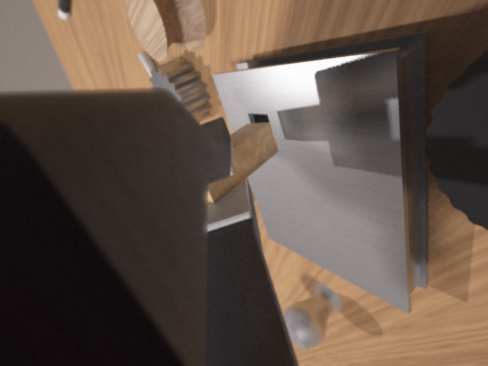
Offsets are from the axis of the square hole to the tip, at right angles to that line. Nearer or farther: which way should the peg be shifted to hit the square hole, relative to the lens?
Farther
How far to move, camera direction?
10 mm away from the camera.
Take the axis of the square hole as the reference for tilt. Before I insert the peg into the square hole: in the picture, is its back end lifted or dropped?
Dropped
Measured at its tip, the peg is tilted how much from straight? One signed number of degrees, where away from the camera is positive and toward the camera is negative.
+7°
